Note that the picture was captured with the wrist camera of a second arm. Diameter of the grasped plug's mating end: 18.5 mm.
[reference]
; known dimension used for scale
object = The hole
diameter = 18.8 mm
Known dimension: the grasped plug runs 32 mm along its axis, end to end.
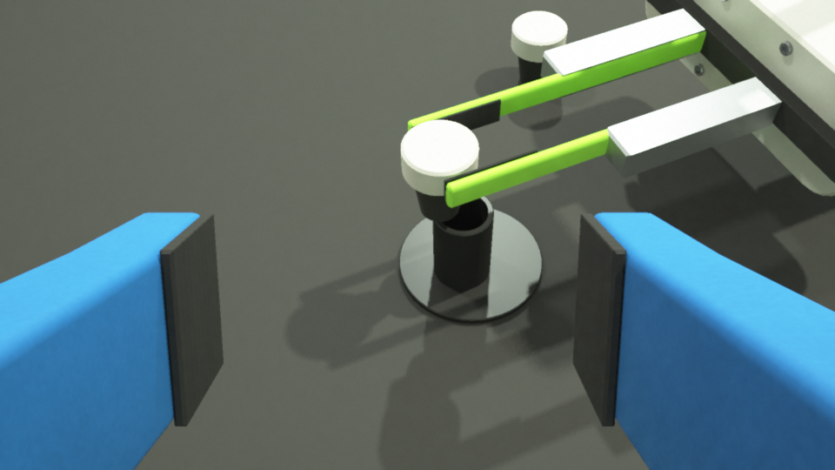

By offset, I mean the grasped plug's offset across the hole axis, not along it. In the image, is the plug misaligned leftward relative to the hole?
Yes
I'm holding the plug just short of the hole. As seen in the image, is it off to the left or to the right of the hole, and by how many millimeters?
To the left, 8.7 mm
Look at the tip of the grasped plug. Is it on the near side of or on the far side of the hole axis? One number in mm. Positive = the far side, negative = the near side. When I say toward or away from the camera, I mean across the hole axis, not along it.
-3.7
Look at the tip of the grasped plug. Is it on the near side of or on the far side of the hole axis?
near side
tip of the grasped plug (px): [439, 206]
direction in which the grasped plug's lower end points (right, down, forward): [0.02, 0.61, 0.79]
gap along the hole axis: 7.0 mm
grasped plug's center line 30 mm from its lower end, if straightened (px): [438, 147]
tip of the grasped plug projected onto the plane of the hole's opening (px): [439, 218]
